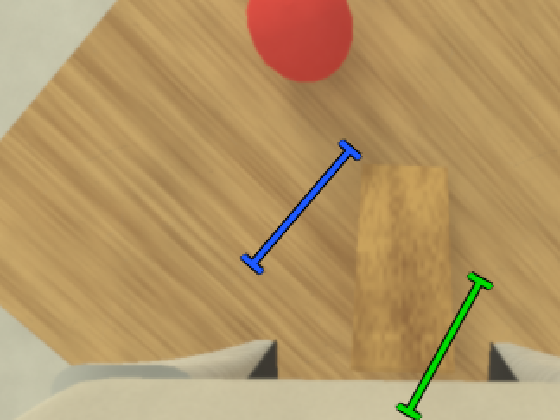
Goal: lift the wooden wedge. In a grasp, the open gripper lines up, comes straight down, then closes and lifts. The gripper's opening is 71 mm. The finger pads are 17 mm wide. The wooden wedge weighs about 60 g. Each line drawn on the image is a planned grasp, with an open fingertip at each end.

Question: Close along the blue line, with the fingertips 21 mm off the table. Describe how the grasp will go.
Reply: The fingers miss it, and close on air.
